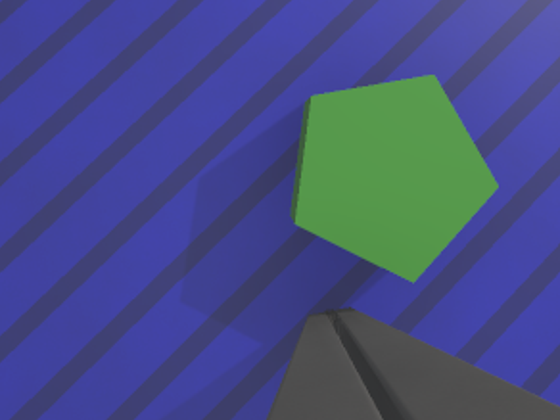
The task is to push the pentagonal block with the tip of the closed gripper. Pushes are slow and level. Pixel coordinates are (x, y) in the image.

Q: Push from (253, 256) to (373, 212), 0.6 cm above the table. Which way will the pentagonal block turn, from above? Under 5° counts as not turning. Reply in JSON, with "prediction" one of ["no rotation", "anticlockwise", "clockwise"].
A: {"prediction": "anticlockwise"}
